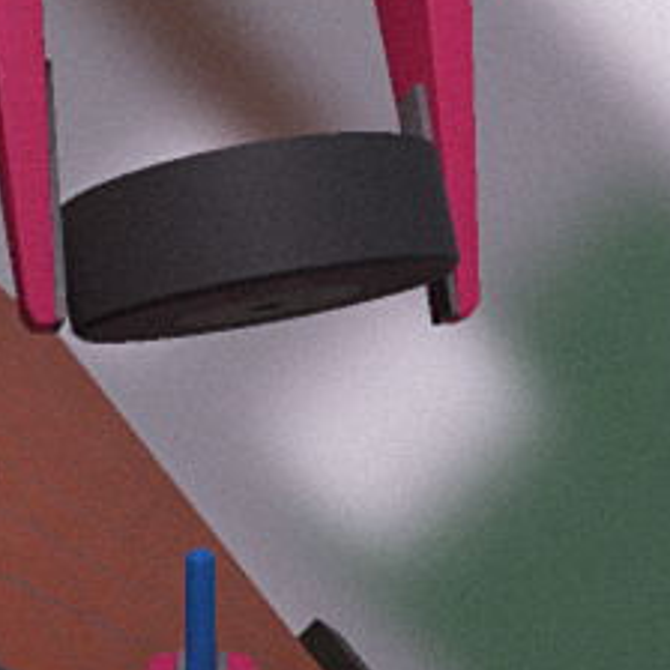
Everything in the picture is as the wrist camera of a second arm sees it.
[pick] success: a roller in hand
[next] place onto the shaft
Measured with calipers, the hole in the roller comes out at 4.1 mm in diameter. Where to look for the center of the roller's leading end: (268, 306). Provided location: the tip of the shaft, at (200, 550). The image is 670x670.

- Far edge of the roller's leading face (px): (268, 324)
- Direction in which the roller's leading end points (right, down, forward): [0.19, 0.98, -0.11]
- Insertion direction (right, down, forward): [0.00, 1.00, 0.02]
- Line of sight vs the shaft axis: 76 degrees
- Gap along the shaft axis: 26.5 mm
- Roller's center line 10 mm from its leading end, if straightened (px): (268, 216)
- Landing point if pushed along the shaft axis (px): (268, 543)

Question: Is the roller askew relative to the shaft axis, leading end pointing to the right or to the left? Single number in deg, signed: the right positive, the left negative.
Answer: 10

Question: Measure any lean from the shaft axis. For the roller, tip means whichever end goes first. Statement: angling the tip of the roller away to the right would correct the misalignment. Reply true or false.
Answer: false

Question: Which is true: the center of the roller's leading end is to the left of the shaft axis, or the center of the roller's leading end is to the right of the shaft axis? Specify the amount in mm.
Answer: Right, 7.6 mm

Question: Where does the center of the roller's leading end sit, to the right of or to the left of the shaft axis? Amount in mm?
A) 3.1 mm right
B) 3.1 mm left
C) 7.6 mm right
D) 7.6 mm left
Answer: C

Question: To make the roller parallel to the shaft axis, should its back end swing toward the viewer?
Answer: Yes

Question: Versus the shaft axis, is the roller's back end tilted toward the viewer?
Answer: No

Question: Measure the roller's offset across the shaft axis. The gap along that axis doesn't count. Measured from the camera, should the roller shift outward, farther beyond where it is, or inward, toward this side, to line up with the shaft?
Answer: Inward
